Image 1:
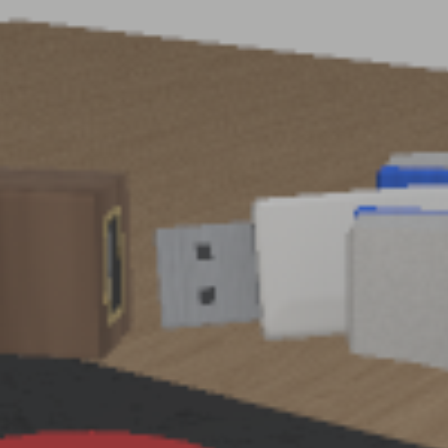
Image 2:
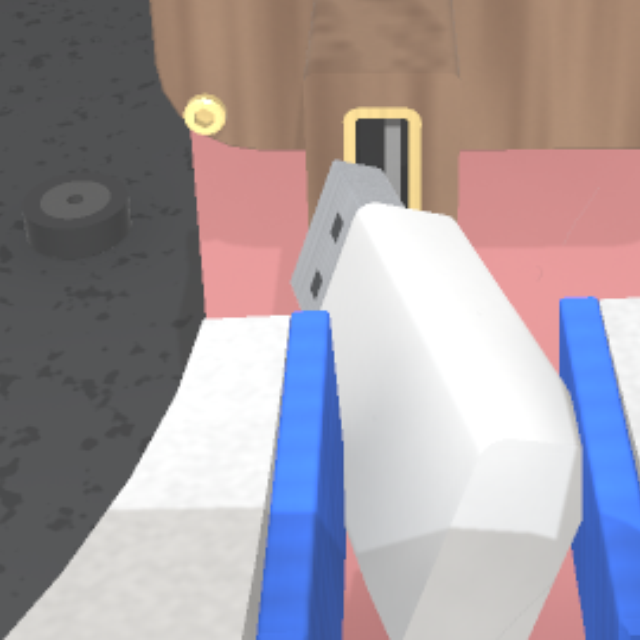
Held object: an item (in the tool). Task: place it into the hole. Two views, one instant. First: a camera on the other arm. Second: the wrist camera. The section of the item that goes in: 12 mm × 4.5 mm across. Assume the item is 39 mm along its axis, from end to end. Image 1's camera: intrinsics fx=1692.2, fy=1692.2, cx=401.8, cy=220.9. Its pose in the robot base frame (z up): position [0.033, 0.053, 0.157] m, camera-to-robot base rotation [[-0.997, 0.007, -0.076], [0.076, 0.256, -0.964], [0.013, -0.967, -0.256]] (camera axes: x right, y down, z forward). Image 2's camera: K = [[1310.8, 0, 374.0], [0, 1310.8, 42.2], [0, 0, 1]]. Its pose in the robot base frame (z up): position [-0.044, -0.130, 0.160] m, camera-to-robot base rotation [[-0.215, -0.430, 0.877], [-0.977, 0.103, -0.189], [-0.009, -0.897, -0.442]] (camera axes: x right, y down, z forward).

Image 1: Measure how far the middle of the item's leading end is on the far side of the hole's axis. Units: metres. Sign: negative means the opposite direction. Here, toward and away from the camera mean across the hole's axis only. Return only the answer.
-0.004
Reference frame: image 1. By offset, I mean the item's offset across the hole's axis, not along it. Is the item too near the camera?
Yes
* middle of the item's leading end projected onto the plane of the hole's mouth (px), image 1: (103,276)
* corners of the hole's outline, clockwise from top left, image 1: (106,222), (118,213), (121,306), (109,317)
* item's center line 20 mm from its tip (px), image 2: (404,364)
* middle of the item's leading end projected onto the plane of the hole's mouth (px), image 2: (338,181)
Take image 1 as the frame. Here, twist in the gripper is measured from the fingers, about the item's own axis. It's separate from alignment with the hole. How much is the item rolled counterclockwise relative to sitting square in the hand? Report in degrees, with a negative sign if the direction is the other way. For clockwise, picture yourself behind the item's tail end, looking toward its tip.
-24
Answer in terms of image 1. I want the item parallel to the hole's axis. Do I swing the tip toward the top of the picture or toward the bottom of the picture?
up
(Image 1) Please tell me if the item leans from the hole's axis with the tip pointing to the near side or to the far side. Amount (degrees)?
15° to the near side
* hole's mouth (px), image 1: (114,265)
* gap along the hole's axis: 0.007 m
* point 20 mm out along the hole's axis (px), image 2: (381,321)
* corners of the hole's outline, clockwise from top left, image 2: (355,118), (409,118), (408,235), (357,235)
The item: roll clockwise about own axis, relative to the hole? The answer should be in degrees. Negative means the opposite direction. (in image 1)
21
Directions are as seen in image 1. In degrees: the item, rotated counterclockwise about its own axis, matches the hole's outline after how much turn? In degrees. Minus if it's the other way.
21
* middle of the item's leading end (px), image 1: (158,279)
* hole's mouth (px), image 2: (382,178)
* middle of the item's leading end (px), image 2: (335,225)
